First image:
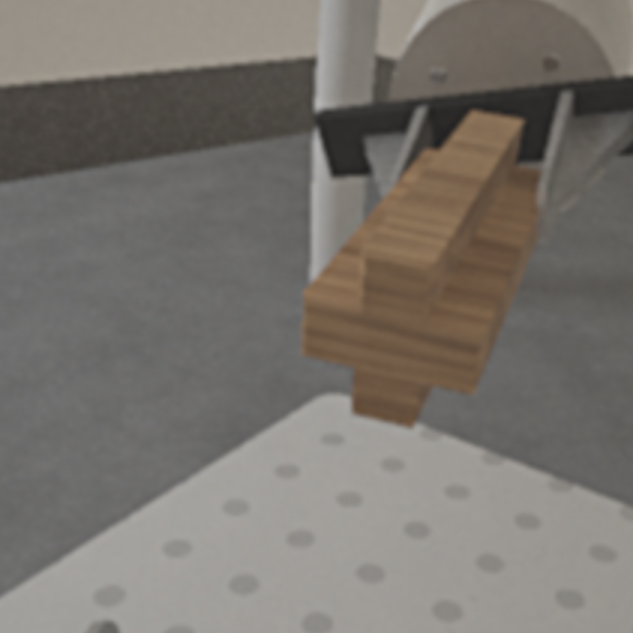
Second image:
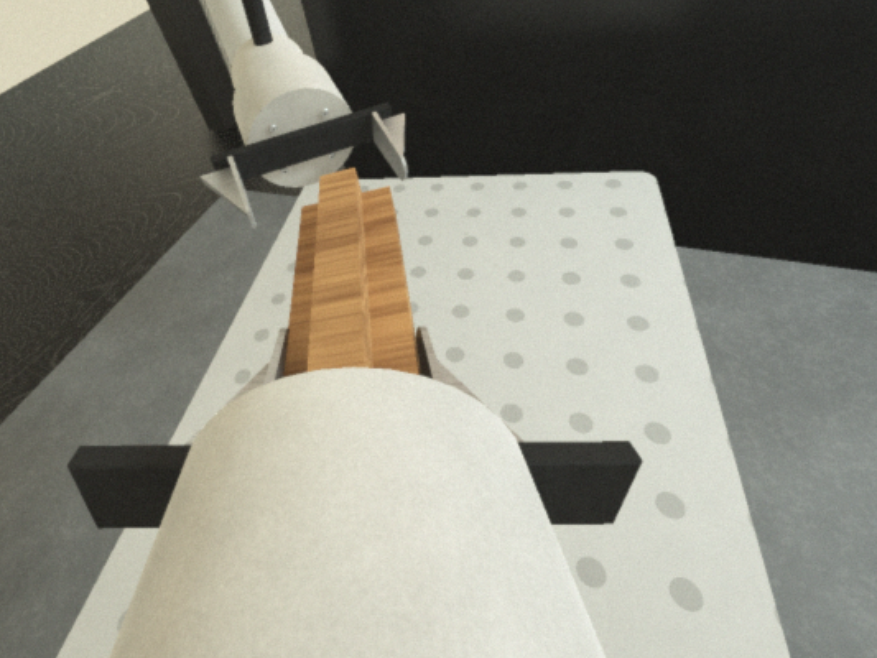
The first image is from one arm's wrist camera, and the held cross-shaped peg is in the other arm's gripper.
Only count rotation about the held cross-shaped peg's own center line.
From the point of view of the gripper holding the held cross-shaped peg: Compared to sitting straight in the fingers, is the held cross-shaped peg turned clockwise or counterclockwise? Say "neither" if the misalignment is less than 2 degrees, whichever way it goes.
counterclockwise
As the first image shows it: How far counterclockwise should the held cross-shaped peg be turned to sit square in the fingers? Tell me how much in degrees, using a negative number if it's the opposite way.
14
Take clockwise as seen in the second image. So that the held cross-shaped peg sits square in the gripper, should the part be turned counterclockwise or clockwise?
clockwise
